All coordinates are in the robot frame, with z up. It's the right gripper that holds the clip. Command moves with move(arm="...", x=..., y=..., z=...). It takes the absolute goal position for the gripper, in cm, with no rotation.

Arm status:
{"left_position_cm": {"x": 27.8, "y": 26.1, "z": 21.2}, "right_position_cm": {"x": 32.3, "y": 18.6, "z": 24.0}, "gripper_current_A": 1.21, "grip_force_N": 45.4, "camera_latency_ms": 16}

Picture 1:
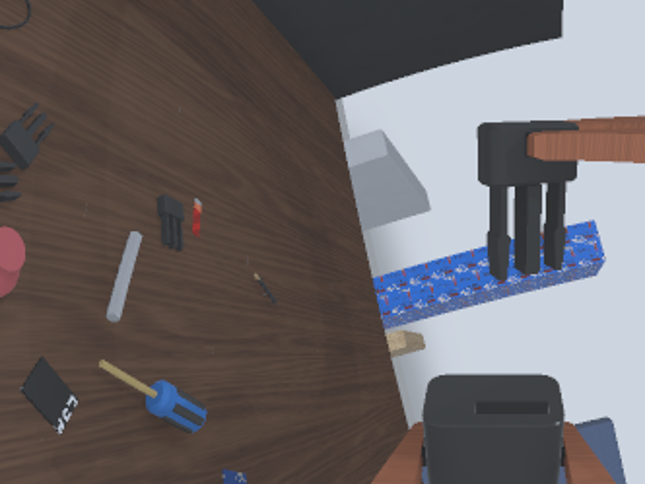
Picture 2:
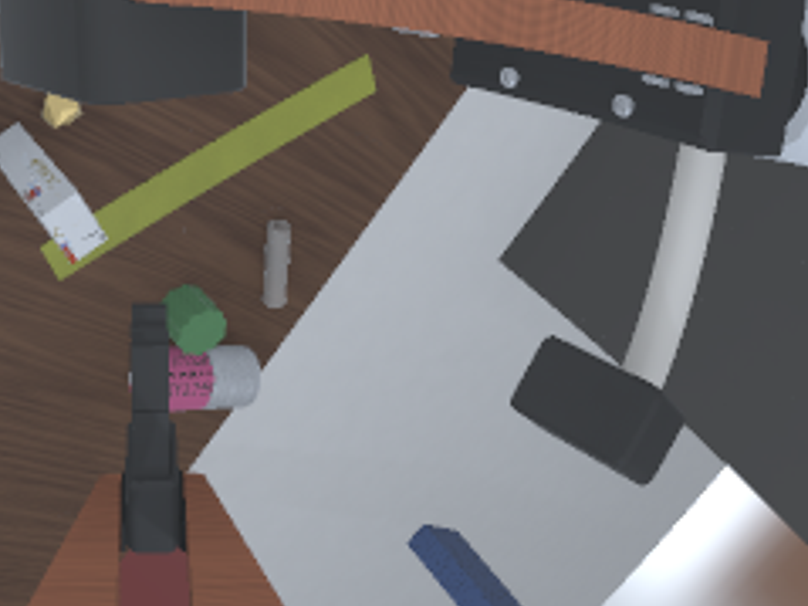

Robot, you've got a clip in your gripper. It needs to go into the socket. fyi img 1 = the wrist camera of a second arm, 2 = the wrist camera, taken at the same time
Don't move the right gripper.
move(arm="right", x=32.3, y=18.6, z=24.0)
